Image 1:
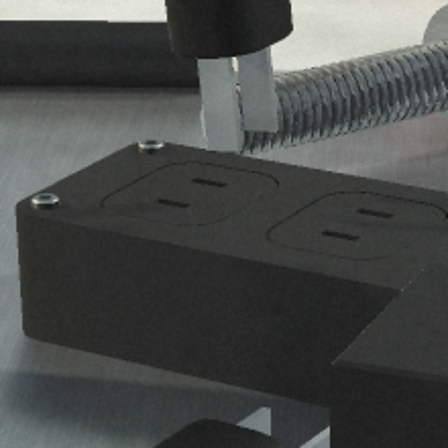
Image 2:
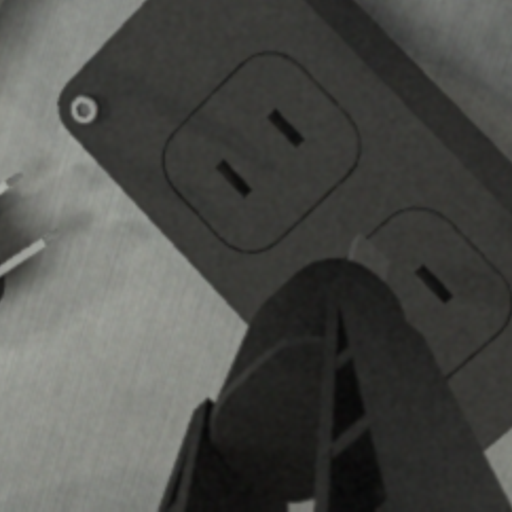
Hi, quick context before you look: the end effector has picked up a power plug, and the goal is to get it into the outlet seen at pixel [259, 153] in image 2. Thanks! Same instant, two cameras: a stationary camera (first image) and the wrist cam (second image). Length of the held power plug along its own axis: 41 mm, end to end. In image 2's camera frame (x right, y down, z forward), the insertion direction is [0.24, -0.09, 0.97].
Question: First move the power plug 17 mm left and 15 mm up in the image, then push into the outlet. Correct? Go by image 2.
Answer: Not yet. Swing the power plug's rear end 5 degrees left and 4 degrees up in the image, pivoting on its tip. Then make that move, and slide it straight in.
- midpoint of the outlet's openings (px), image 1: [357, 224]
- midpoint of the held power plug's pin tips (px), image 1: [244, 142]
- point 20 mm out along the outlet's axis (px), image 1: [358, 114]
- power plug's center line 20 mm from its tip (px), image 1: [231, 30]
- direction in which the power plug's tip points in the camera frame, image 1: [0.11, 0.91, 0.40]
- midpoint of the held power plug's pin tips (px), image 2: [343, 275]
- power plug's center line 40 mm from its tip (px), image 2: [300, 417]
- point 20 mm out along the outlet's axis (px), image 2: [222, 188]
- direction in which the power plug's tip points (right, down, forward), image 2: [0.16, -0.17, 0.97]
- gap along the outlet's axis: 12 mm
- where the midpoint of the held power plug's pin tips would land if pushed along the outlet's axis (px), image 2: [358, 250]
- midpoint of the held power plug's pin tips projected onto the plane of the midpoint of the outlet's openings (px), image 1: [244, 205]
